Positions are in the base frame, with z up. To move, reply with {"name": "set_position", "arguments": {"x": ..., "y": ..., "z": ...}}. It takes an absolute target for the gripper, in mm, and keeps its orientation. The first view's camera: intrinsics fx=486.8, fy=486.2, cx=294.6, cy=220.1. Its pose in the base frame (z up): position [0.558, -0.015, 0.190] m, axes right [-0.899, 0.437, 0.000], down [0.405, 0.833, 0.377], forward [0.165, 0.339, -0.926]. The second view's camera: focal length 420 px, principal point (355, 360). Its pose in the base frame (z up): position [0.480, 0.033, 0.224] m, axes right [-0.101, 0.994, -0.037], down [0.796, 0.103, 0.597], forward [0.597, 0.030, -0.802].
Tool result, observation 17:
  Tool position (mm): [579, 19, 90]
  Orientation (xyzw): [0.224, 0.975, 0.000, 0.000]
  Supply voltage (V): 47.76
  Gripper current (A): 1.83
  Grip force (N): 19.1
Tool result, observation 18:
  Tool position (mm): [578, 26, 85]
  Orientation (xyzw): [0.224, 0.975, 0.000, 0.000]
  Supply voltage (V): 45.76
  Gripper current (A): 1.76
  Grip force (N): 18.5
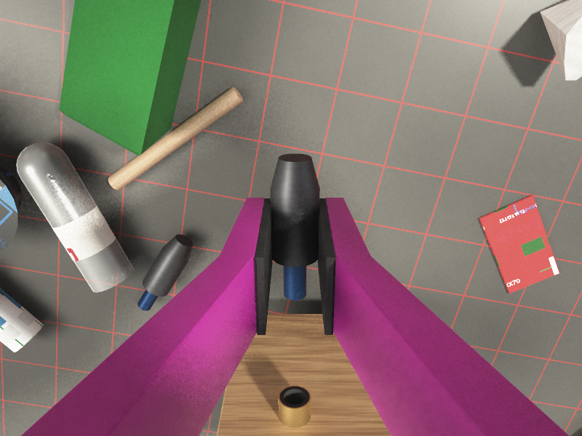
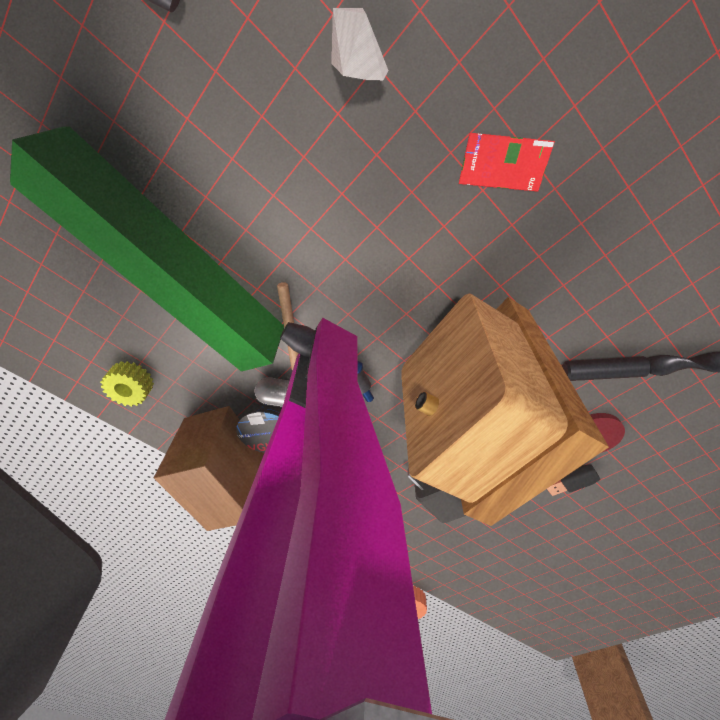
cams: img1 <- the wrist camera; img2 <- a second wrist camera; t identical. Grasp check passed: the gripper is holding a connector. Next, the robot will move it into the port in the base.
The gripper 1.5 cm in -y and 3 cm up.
{"name": "set_position", "arguments": {"x": 578, "y": 11, "z": 115}}
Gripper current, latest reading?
1.76 A
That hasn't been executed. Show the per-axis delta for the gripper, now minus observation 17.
[-1, 7, -5]
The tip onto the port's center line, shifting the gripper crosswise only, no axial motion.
{"name": "set_position", "arguments": {"x": 578, "y": 26, "z": 85}}
